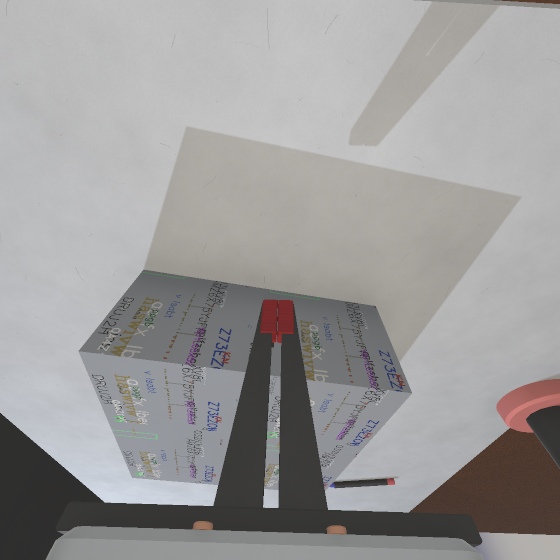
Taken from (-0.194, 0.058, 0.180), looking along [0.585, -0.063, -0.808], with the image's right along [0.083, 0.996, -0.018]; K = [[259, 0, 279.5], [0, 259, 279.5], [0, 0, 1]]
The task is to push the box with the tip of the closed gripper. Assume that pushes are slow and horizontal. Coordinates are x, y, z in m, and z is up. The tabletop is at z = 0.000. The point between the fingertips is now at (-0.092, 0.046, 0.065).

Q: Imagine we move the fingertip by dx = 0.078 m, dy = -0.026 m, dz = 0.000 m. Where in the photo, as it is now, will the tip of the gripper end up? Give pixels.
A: (253, 381)

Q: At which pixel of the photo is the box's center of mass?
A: (245, 397)

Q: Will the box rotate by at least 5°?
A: No.

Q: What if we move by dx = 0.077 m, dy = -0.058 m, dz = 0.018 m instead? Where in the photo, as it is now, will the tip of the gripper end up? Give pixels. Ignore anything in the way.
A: (207, 404)

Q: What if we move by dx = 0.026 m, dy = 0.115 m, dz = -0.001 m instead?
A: (464, 325)

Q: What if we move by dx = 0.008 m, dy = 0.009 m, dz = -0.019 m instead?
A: (293, 294)
